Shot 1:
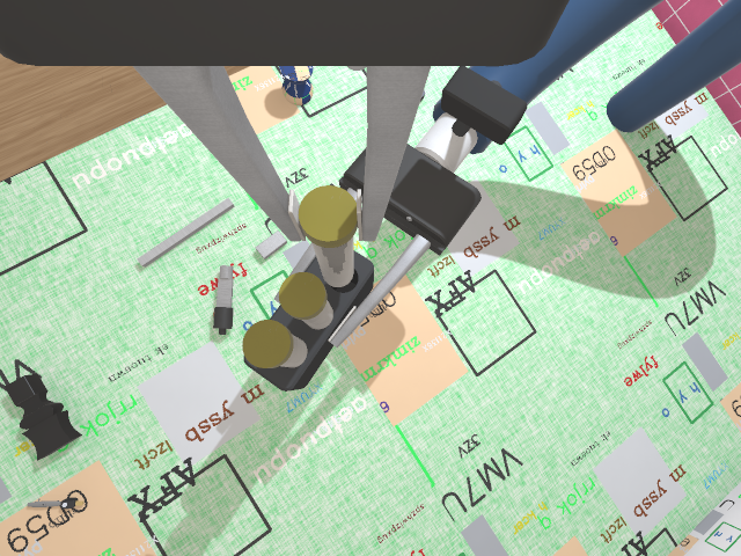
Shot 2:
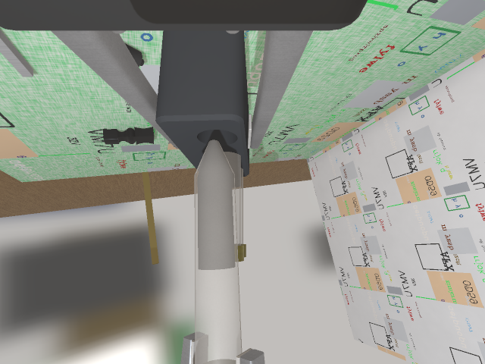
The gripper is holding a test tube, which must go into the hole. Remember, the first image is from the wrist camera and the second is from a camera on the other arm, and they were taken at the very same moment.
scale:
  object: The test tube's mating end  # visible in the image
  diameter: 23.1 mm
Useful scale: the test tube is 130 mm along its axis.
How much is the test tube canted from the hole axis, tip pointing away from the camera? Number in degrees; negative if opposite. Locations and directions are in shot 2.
1

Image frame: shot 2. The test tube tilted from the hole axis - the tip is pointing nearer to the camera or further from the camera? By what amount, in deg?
Further, 1°

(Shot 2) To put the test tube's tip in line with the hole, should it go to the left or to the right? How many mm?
Right, 2.0 mm

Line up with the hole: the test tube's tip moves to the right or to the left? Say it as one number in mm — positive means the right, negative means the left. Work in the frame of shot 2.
2.0

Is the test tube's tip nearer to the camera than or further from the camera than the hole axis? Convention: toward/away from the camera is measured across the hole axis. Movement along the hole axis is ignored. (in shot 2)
Further

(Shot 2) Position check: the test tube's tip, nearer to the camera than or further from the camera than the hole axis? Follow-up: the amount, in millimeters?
Further, 2.9 mm
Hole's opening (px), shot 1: (343, 278)
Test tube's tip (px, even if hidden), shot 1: (339, 278)
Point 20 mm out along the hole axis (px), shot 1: (341, 271)
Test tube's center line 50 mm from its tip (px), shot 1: (336, 261)
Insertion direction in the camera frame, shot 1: [0.00, 0.26, 0.97]
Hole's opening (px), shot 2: (217, 138)
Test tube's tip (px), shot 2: (213, 141)
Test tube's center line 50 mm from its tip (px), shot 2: (215, 226)
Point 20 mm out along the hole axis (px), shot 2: (216, 170)
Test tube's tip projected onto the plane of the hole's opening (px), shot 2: (214, 139)
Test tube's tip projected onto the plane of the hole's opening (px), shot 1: (339, 279)
